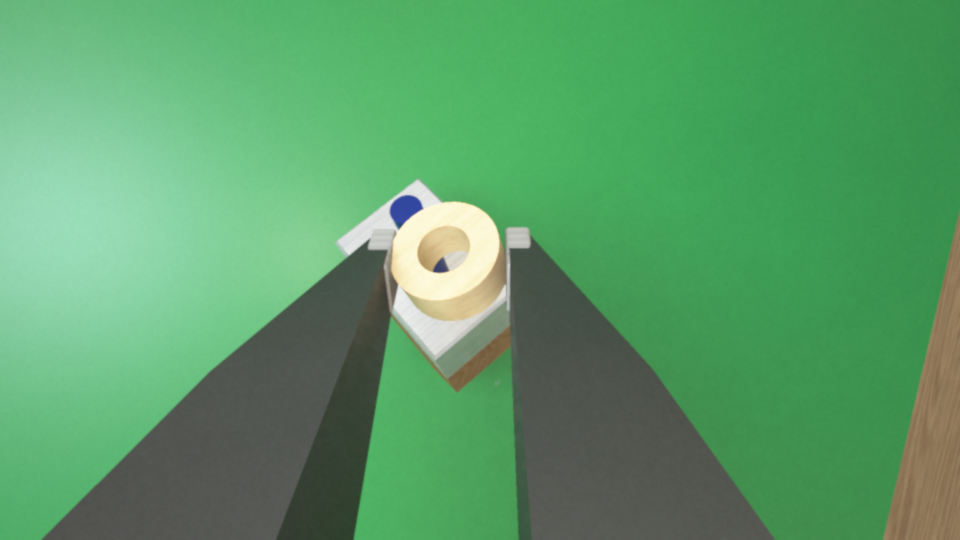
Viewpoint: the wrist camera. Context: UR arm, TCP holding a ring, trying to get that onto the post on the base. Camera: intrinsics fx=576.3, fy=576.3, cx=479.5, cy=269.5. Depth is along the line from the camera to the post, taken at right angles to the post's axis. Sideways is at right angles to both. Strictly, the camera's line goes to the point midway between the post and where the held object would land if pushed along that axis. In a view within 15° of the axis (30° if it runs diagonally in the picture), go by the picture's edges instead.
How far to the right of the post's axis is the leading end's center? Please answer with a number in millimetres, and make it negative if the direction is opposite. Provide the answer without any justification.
+5

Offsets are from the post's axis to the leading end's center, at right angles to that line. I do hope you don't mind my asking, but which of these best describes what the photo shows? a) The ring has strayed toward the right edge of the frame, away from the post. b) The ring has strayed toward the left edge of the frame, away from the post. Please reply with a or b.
a

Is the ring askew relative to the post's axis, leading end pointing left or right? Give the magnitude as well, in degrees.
3 degrees right

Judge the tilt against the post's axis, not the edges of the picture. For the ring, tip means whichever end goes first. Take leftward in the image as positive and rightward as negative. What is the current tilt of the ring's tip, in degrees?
-3°

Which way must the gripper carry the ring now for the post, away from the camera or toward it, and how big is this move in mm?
Away from the camera, 25 mm.

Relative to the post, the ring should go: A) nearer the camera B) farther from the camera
B

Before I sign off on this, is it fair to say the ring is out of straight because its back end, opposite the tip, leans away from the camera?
Yes
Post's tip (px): (405, 209)
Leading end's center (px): (456, 273)
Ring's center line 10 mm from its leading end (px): (445, 252)
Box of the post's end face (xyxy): [389, 195, 422, 223]
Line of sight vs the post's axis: 35 degrees
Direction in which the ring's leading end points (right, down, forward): [0.22, 0.47, 0.85]
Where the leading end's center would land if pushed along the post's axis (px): (458, 277)
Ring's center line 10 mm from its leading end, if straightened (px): (449, 254)
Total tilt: 6 degrees
